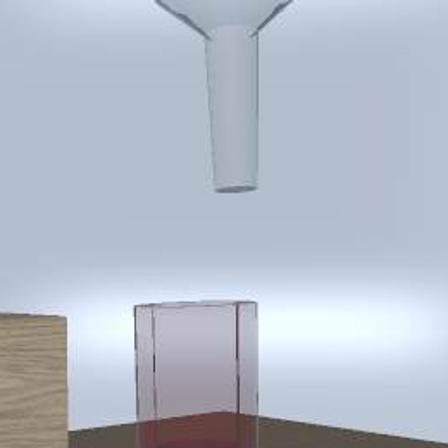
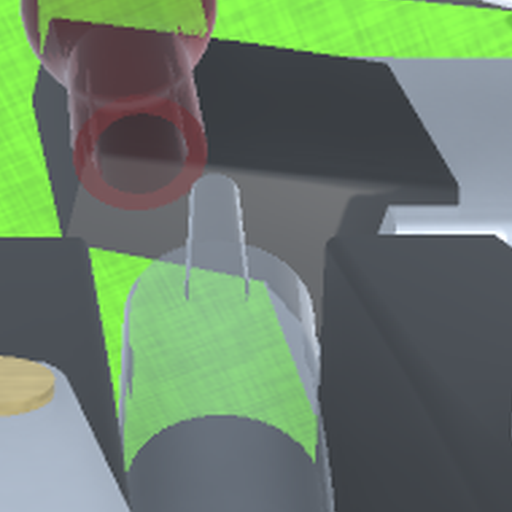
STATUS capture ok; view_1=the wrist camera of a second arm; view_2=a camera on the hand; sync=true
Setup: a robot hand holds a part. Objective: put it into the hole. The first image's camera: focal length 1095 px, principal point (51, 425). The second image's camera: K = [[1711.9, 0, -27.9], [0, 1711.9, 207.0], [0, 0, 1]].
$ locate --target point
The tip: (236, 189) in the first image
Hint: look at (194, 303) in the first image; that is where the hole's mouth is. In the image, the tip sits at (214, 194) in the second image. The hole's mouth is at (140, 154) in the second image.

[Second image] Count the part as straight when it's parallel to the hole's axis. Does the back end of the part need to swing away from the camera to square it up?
Yes
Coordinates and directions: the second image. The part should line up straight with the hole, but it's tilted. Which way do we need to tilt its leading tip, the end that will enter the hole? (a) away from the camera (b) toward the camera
b
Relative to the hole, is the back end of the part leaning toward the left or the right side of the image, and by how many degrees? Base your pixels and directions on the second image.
Toward the left side, 5 degrees
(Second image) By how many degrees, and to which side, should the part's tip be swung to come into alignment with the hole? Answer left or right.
5 degrees, left
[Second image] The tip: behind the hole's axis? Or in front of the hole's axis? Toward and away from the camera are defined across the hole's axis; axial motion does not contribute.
In front
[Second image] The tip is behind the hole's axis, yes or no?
No
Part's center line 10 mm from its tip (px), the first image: (231, 50)
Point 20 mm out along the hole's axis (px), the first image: (189, 34)
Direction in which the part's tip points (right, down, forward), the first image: [0.04, 1.00, 0.05]
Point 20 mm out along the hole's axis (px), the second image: (164, 324)
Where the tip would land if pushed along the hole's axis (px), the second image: (201, 130)
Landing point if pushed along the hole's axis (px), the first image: (237, 304)
